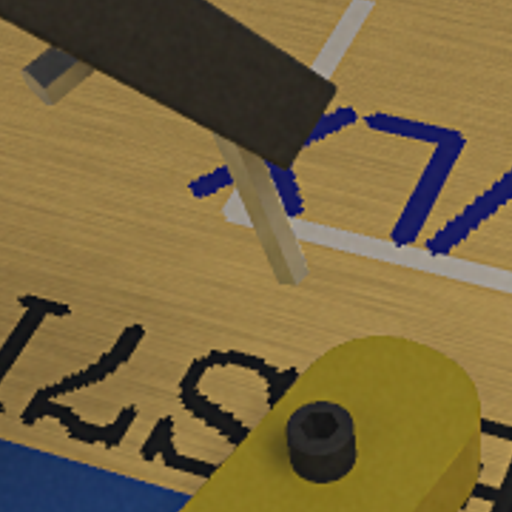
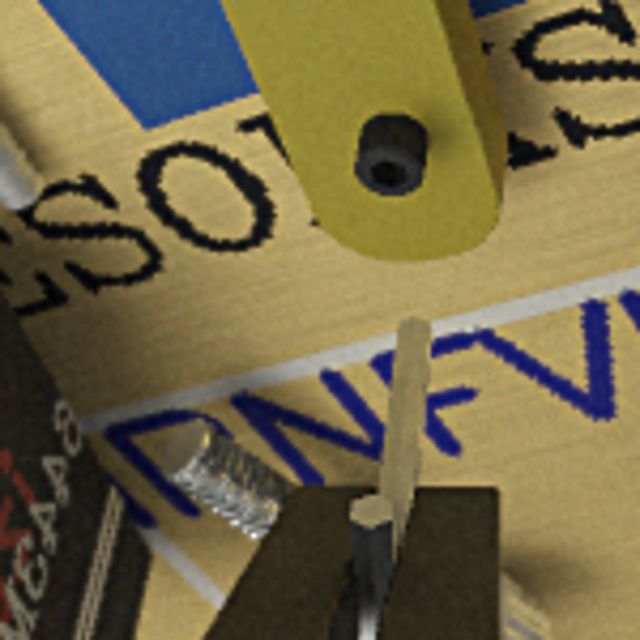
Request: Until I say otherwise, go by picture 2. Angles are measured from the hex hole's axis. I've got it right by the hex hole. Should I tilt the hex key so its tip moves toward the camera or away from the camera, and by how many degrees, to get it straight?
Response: Tip toward the camera, 11°

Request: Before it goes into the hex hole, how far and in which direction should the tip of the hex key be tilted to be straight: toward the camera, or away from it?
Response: 11° toward the camera

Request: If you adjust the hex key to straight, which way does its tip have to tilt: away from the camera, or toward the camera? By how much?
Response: Toward the camera, 11 degrees

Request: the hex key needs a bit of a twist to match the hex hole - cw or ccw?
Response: ccw

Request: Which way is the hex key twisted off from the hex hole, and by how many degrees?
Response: Clockwise, 12°

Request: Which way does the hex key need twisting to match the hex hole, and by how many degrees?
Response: Counterclockwise, 12°

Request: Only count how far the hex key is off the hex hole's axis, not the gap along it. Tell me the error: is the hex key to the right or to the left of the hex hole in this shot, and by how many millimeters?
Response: To the right, 5 millimeters

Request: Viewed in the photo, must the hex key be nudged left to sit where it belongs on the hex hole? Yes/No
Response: Yes

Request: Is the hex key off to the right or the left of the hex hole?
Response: It's off to the right.

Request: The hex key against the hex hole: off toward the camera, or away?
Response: away
